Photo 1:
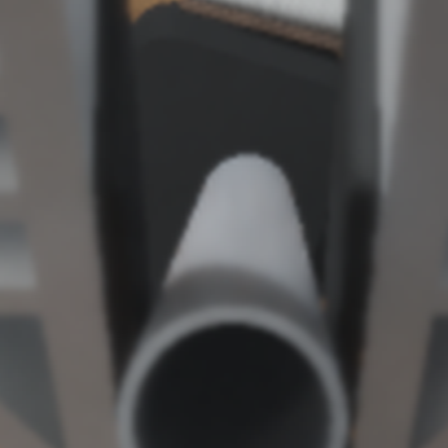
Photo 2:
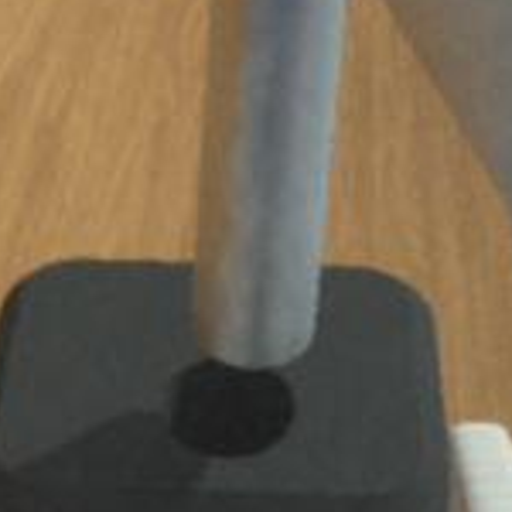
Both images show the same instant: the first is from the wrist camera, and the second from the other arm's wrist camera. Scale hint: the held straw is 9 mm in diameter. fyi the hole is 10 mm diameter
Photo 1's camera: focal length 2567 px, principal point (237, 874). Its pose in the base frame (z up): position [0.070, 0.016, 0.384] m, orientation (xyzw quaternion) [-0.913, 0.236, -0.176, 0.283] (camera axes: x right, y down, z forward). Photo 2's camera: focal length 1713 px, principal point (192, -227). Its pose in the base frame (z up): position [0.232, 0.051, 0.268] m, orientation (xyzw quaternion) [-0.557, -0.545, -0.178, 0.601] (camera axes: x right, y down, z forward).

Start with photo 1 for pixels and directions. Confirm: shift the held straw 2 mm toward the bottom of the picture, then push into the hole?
Not yet. Swing the held straw's rear end 3° toward the bottom of the picture, pivoting on its tip. Then make that move, and slide it straight in.
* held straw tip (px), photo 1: (247, 202)
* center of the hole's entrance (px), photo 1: (247, 212)
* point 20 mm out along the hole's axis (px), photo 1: (247, 236)
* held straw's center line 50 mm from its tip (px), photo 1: (245, 235)
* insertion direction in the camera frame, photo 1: [0.00, -0.36, 0.93]
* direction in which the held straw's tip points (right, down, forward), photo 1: [0.01, -0.30, 0.95]
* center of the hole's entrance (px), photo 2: (228, 405)
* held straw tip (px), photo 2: (252, 323)
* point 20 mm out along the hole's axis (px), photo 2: (228, 193)
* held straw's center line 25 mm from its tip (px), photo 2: (274, 34)
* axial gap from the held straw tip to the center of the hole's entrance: 8 mm
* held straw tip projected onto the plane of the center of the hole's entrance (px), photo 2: (251, 400)
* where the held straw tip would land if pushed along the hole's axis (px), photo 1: (247, 193)
